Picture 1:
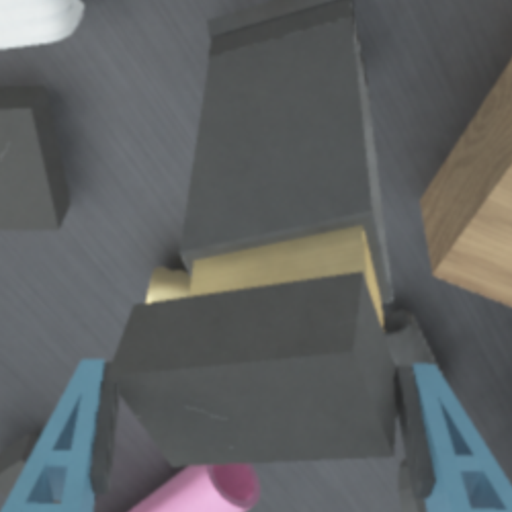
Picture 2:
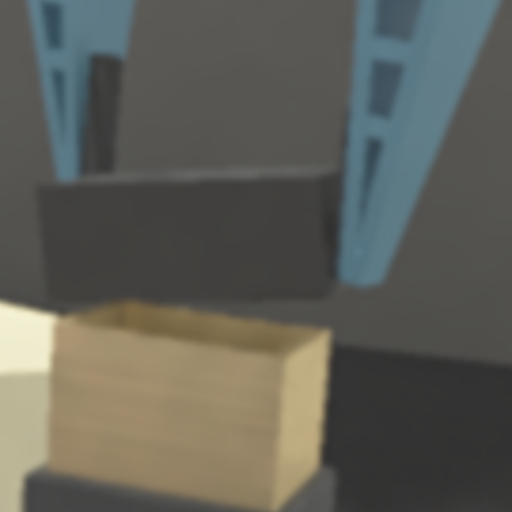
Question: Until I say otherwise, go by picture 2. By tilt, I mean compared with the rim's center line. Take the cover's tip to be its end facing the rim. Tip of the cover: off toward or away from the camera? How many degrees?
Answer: Toward, 3°

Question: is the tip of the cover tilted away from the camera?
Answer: no

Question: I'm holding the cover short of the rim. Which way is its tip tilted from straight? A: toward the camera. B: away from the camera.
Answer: A

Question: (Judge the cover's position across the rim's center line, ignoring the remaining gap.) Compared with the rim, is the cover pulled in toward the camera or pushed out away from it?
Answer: Pushed out

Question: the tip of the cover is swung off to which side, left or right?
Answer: right

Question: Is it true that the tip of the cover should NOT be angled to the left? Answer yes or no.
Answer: no

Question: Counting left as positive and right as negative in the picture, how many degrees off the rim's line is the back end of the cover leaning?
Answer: 8°

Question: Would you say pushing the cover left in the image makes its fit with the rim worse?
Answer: No

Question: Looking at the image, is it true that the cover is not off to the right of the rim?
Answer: No
